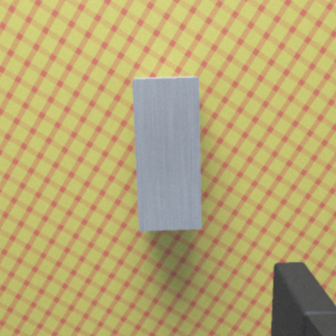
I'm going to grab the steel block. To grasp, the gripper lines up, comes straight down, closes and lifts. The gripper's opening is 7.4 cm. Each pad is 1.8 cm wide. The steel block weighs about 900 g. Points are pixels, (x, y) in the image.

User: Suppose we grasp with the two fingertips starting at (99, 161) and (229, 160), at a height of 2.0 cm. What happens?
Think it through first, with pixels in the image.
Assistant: Way in: clear.
The fingers overlap it by 2.2 cm from their tips.
Width at the pads: 3.3 cm
Once gripped, the pads press on it head-on.
Weight: about 900 g
Center of mass: (167, 150), 0.6 cm horizontally from the middle of where it's gripped
The pads can hold that.
Answer: It's held firmly, and lifts cleanly.
